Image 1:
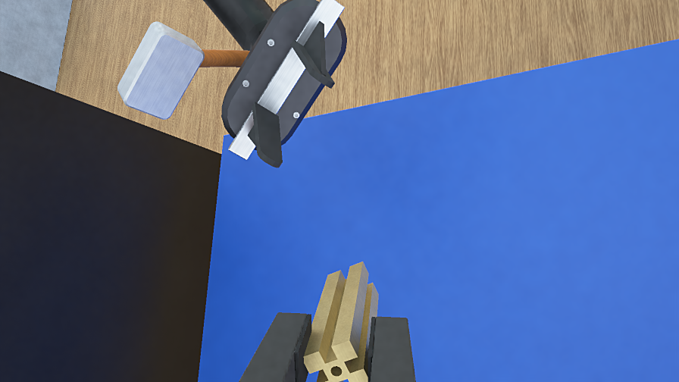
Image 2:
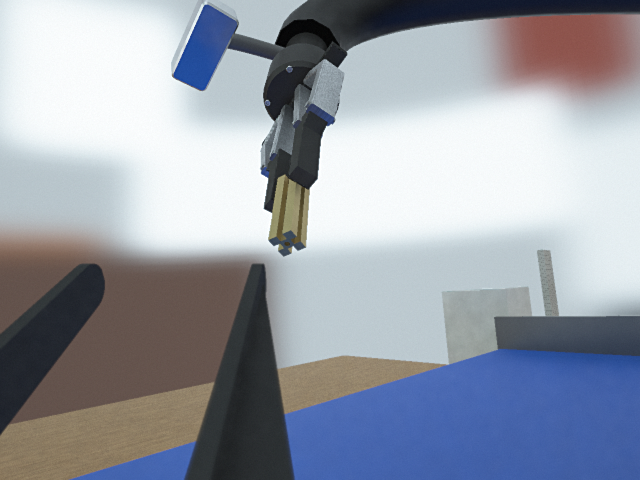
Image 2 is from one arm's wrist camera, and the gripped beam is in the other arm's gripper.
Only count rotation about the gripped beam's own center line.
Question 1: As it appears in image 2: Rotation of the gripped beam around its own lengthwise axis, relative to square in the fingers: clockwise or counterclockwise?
clockwise
